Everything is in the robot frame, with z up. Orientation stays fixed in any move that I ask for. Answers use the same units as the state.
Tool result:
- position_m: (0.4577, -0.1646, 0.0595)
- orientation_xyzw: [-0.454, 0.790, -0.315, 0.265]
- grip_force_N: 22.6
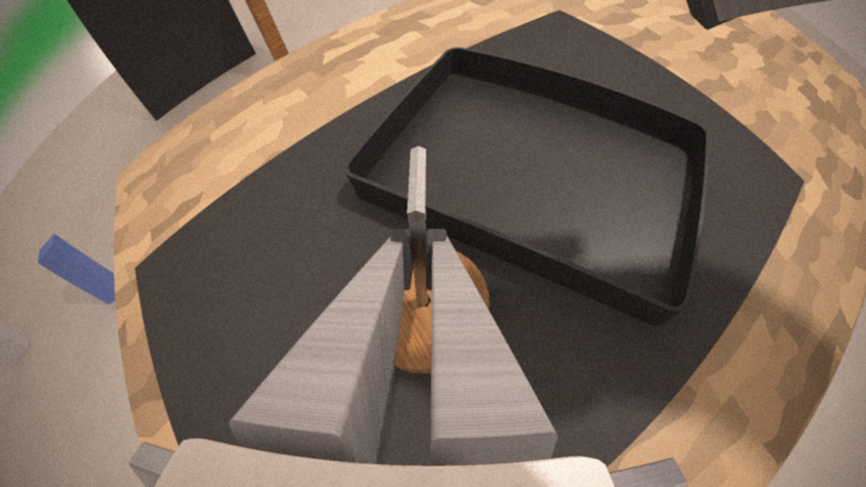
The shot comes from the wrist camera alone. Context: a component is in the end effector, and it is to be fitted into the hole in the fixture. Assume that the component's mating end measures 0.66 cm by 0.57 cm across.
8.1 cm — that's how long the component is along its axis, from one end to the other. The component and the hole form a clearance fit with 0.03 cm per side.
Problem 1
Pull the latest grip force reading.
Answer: 22.6 N
